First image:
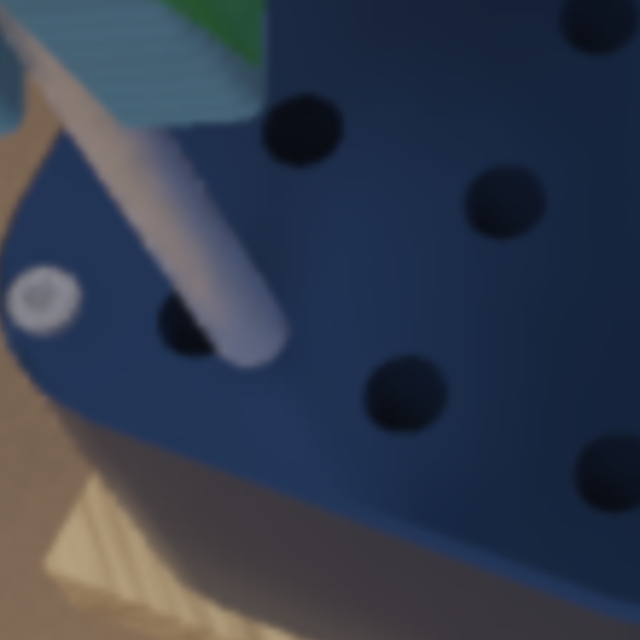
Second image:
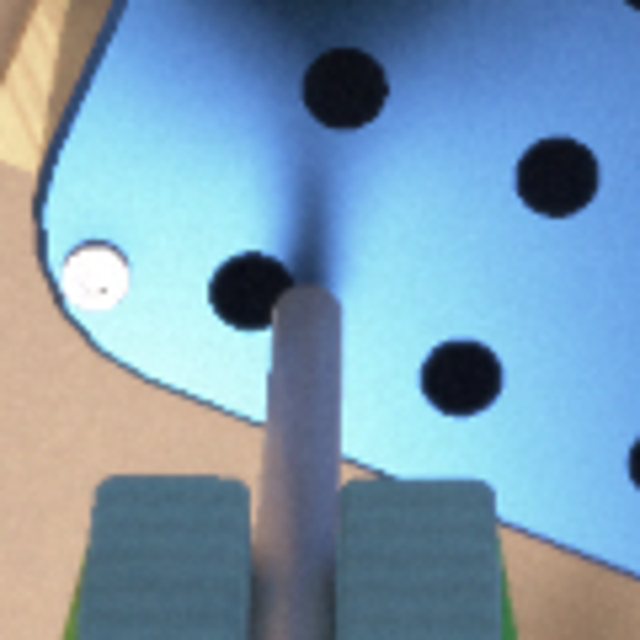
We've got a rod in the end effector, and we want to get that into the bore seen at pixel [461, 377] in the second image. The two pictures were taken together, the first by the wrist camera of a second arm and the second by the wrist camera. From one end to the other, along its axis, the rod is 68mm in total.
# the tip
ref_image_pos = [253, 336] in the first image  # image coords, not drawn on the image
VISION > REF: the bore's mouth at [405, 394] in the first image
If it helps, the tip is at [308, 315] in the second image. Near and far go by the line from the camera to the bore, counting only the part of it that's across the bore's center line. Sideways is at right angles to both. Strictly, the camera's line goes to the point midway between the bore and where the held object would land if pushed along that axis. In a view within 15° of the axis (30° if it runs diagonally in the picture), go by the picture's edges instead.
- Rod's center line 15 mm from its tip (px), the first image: [176, 217]
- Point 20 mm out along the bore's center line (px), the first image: [331, 236]
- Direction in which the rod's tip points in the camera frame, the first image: [0.07, 0.39, 0.92]
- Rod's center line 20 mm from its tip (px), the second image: [301, 462]
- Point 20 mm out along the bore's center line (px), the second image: [487, 530]
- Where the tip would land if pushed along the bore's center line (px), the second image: [308, 314]
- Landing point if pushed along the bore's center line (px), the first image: [254, 338]
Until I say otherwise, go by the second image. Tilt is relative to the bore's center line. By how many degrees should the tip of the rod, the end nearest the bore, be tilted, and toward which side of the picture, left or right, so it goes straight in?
2° to the left
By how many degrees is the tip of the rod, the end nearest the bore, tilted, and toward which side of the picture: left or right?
2° to the right
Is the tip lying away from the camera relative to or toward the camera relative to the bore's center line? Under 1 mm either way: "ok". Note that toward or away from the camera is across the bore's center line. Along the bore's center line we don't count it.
Toward
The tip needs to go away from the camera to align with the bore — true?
Yes
